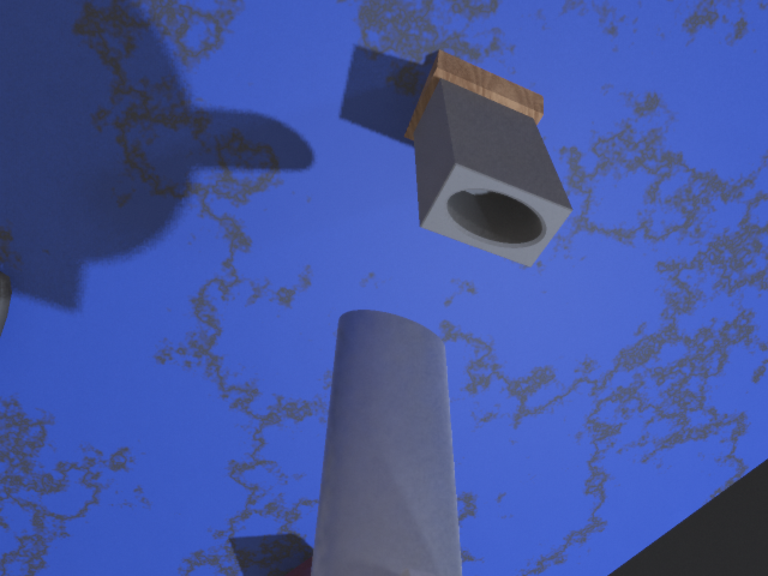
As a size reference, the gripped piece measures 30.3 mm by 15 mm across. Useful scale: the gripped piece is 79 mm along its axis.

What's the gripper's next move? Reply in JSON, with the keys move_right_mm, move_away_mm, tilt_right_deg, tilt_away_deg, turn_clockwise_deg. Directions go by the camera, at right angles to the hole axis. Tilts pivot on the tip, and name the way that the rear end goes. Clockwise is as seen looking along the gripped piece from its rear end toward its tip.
{"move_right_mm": 31.6, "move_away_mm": -7.9, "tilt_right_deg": 1, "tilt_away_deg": -2, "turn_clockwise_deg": -3}

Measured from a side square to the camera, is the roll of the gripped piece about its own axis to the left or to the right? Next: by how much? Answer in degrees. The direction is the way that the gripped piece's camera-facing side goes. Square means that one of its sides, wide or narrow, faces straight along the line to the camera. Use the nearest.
26° right
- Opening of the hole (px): x=495, y=219
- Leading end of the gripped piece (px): x=392, y=336
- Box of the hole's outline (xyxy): [446, 191, 542, 245]
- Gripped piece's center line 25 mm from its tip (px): x=391, y=415
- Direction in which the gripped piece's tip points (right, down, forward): [0.02, -0.67, 0.74]
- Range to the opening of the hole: 17.9 cm

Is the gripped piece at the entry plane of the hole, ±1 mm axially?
No
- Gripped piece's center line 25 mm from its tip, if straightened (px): x=393, y=413
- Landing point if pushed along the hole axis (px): x=392, y=253
